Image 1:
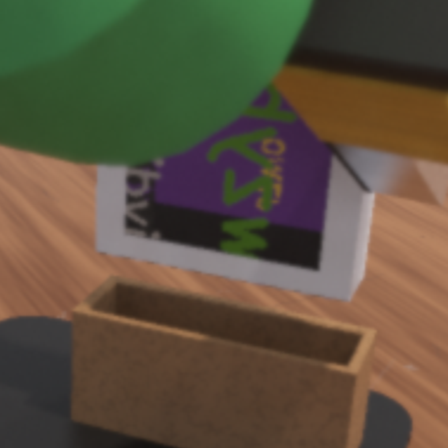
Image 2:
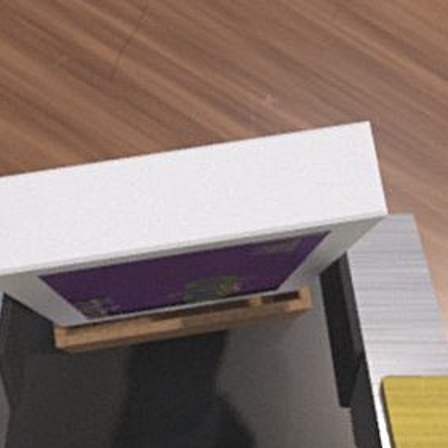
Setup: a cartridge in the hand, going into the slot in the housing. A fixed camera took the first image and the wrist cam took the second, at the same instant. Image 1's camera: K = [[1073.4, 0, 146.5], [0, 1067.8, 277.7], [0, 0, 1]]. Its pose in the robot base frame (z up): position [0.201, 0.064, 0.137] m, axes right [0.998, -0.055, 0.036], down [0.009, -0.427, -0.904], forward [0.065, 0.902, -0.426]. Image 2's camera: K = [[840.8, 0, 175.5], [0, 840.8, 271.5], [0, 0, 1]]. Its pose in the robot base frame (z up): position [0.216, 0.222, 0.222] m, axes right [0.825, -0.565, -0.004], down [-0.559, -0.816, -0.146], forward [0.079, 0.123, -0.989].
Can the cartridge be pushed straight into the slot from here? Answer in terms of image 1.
Yes. It's lined up and straight, so slide it straight in.
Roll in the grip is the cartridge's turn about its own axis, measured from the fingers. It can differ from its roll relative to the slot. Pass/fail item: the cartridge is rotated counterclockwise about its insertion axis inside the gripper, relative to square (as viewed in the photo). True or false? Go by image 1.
True
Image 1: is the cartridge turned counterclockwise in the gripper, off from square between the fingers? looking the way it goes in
yes
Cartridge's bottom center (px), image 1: (227, 265)
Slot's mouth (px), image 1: (223, 320)
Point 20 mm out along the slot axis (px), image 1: (231, 222)
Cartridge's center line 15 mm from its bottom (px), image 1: (232, 189)
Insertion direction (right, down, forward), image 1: [-0.04, 0.90, 0.43]
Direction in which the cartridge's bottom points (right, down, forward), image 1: [-0.04, 0.90, 0.43]
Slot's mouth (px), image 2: (178, 285)
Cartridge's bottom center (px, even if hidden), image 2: (178, 279)
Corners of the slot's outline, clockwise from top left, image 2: (56, 271), (288, 235), (300, 298), (65, 335)
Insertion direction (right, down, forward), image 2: [0.00, 0.15, 0.99]
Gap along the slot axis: 11.5 mm
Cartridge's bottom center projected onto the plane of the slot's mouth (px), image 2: (178, 287)
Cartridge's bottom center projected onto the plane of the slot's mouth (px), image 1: (223, 321)
